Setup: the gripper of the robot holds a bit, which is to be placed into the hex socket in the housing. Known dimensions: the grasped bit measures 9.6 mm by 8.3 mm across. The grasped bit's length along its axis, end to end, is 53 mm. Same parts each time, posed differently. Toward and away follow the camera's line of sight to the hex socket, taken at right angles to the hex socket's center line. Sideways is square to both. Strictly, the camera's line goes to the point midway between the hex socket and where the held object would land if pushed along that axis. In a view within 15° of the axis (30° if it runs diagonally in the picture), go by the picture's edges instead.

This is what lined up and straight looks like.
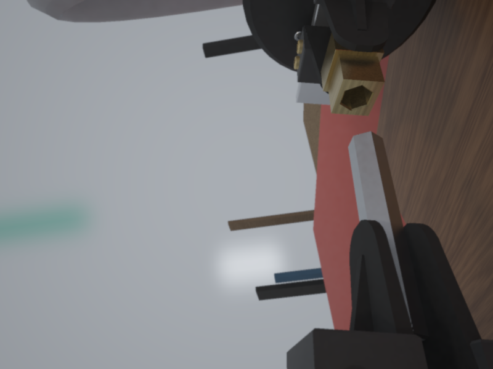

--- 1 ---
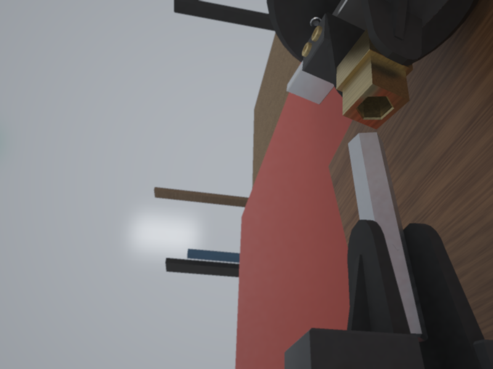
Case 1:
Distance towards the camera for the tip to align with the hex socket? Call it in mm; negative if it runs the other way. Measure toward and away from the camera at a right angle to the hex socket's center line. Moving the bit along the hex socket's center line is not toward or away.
2
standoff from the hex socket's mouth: 11 mm

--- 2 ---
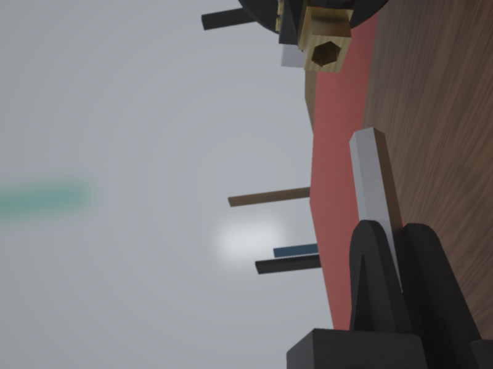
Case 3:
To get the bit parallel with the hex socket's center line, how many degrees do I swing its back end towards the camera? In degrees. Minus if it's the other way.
0
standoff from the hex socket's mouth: 34 mm

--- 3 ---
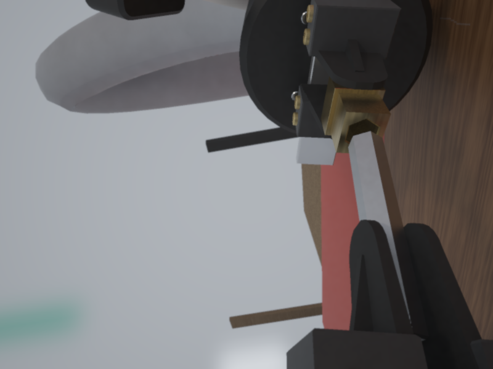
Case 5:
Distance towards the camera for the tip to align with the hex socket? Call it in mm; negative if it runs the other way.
0
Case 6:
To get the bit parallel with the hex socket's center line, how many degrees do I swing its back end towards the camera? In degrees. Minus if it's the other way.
13
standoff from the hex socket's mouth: 4 mm

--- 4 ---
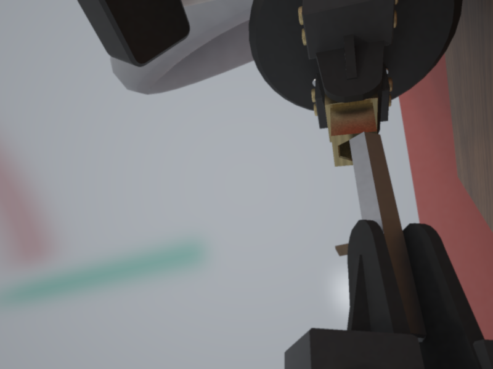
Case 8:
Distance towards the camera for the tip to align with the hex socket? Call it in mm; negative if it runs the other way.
-4
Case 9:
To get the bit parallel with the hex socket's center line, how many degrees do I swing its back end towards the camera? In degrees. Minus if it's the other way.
4
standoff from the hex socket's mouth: 1 mm

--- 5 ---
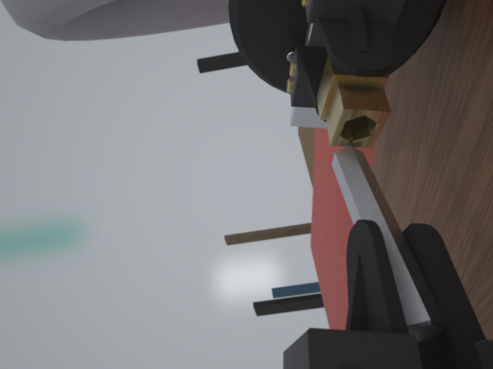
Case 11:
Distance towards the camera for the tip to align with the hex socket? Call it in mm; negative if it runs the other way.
9
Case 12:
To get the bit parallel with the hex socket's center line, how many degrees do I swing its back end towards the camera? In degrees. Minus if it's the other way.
-8
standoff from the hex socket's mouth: 1 mm

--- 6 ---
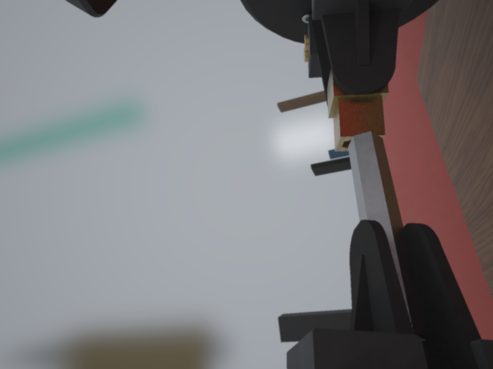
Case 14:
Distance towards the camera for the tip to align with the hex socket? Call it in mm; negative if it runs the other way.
-7
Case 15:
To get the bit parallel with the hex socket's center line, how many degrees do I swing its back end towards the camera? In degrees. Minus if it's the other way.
-21
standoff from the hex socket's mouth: 2 mm

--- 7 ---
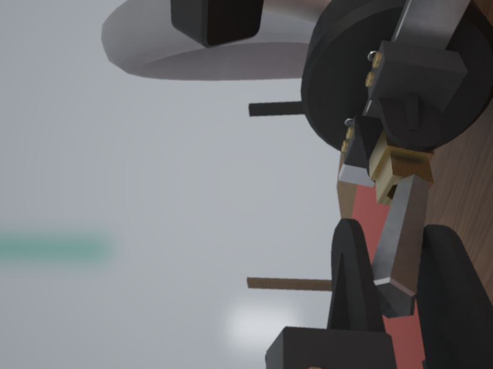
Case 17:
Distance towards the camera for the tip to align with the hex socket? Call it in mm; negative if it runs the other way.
-6
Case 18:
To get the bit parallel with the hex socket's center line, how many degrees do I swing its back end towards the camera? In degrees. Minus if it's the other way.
-24
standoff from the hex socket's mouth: 3 mm
